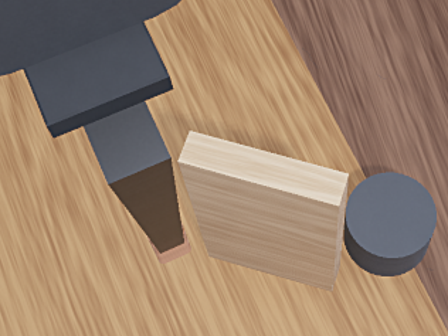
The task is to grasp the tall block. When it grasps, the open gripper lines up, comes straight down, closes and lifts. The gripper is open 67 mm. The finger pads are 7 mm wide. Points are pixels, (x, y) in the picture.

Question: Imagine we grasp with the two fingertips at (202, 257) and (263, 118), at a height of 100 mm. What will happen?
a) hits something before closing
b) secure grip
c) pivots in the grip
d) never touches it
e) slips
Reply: b
